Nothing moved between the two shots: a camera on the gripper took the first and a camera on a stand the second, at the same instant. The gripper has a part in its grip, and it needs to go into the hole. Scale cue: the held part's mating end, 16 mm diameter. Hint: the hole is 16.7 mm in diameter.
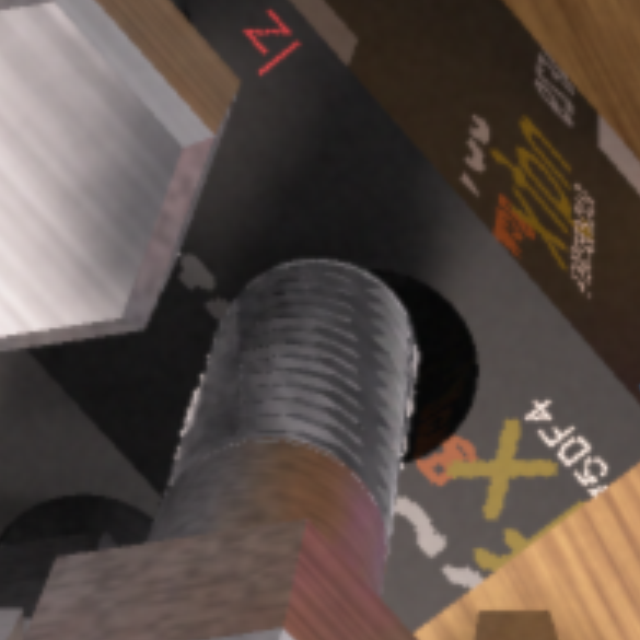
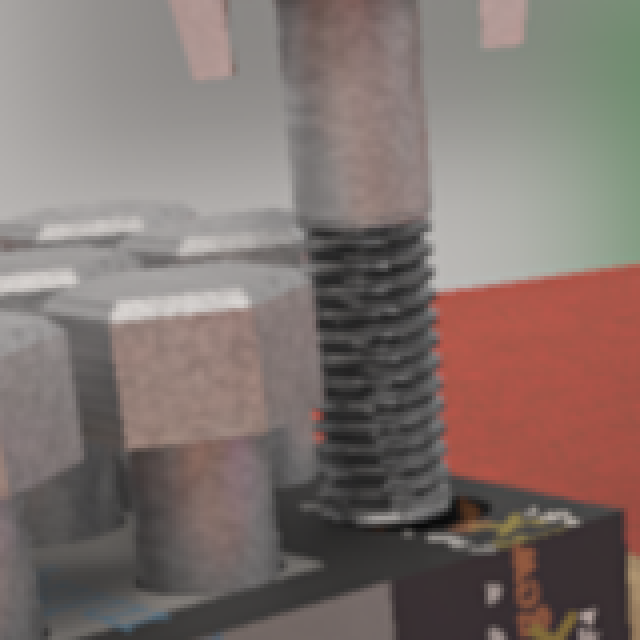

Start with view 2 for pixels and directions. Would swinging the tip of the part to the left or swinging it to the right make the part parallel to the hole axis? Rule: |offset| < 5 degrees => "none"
none

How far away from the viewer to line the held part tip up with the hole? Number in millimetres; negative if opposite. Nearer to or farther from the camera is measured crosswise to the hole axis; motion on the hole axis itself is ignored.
-2

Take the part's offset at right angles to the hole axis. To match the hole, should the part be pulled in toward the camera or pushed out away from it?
Pulled in

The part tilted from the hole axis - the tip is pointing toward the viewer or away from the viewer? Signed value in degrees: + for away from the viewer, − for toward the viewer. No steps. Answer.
1

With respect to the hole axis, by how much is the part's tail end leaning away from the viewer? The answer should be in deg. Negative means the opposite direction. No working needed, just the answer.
-1
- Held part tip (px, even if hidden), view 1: [318, 347]
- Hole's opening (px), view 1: [372, 369]
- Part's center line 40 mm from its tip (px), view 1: [259, 588]
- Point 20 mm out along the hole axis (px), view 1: [347, 476]
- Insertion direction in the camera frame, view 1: [0.00, -0.22, 0.97]
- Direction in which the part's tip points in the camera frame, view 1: [-0.01, -0.24, 0.97]
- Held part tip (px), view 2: [386, 509]
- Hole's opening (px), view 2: [422, 513]
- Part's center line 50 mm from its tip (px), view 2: [351, 63]
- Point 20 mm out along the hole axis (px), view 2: [407, 342]
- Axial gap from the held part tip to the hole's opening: 0 mm
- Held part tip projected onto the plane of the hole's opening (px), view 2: [386, 512]
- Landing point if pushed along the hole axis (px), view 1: [318, 346]

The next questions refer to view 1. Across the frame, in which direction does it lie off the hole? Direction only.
left

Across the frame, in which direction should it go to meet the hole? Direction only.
right
